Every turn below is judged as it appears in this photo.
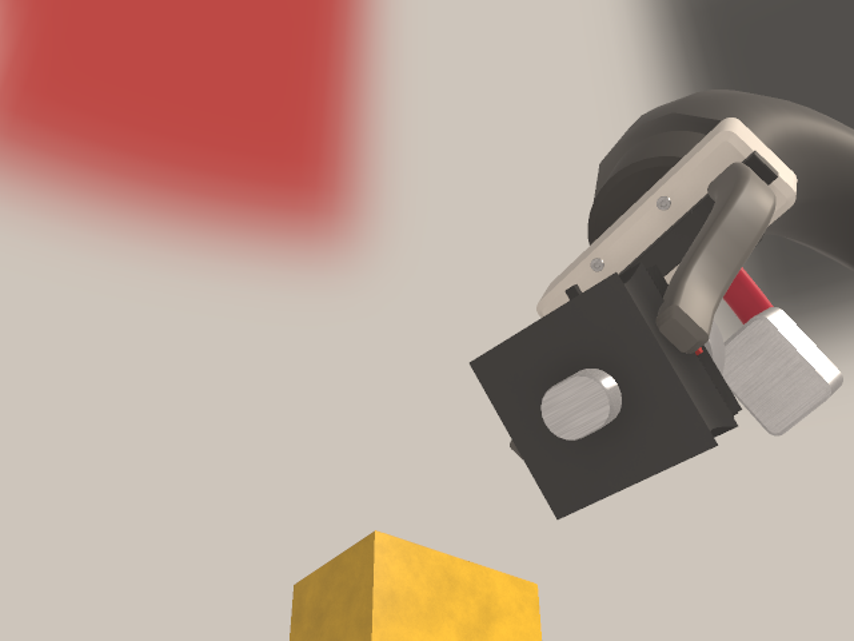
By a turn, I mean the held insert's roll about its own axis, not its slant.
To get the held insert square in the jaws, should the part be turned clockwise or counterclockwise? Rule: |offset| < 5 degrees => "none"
Counterclockwise
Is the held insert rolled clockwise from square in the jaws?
Yes
